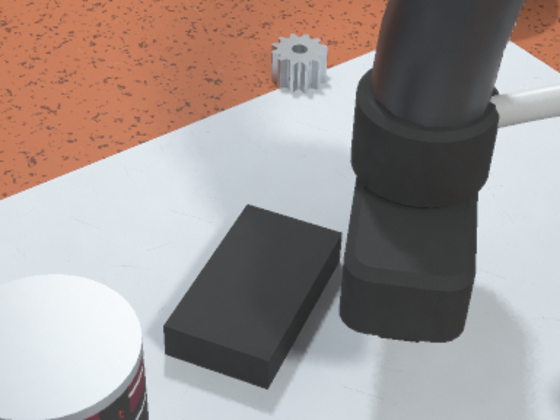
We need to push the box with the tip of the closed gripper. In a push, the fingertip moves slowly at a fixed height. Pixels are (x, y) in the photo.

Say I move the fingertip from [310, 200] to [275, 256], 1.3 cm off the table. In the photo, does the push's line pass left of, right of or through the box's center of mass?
Through it

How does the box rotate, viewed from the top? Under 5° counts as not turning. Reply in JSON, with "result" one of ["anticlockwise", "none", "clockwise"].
{"result": "none"}
